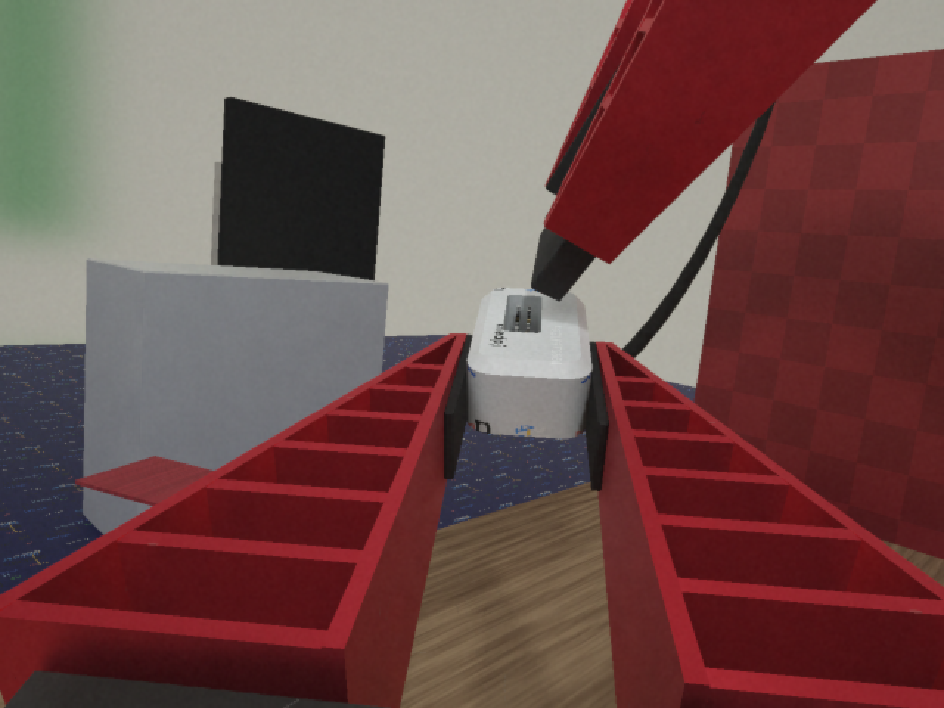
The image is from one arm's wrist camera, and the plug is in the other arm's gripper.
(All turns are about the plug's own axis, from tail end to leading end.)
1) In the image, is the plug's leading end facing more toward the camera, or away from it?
Away
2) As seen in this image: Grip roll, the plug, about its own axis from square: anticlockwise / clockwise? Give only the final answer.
Anticlockwise
